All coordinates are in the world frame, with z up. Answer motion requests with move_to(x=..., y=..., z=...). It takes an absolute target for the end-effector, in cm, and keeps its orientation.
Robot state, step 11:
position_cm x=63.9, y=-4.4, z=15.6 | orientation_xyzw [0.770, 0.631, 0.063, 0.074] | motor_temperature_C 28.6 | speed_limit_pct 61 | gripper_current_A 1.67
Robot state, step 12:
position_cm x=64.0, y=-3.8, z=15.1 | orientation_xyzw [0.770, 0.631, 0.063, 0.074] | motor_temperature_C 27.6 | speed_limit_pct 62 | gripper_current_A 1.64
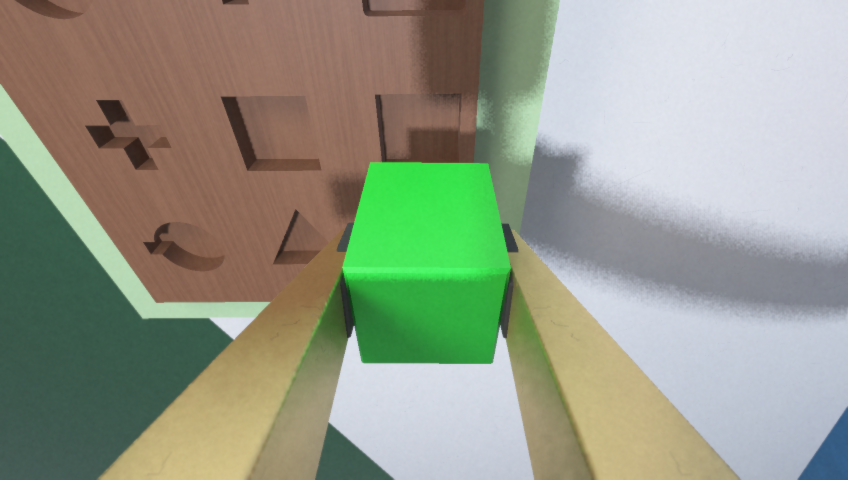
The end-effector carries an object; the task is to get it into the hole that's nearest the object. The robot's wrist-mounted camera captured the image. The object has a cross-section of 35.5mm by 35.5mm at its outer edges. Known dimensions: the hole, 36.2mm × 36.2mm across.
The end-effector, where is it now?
x=64.0, y=-3.8, z=15.1
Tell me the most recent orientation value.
[0.770, 0.631, 0.063, 0.074]
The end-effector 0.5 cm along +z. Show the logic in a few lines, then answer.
Now at x=64.0, y=-3.8, z=15.1
Move by x=0.0, y=0.0, z=0.5
x: 64.0 + 0.0 = 64.0
y: -3.8 + 0.0 = -3.8
z: 15.1 + 0.5 = 15.6
Answer: move_to(x=64.0, y=-3.8, z=15.6)
